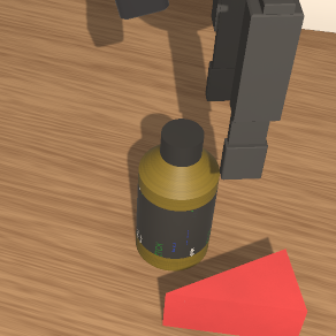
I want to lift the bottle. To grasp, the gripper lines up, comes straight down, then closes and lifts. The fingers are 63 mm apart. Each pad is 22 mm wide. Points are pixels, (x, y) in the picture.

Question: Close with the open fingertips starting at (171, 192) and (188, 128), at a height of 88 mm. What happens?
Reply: It's held firmly, and lifts cleanly.
